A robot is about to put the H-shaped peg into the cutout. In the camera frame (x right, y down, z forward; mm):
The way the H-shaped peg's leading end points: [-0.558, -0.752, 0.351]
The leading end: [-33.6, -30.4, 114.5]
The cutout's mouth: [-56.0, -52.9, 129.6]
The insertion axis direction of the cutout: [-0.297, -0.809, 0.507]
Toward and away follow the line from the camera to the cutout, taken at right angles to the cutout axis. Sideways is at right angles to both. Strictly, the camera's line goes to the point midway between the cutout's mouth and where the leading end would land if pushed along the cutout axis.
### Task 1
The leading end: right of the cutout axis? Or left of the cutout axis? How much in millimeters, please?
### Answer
right, 13 mm

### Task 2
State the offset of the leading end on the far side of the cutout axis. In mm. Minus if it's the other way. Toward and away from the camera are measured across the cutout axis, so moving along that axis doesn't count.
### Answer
-3

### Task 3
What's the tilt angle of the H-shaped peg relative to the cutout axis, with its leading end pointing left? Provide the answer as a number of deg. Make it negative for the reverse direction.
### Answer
17.5

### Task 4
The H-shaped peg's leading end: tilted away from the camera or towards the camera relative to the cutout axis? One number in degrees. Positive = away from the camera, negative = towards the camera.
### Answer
-3.3
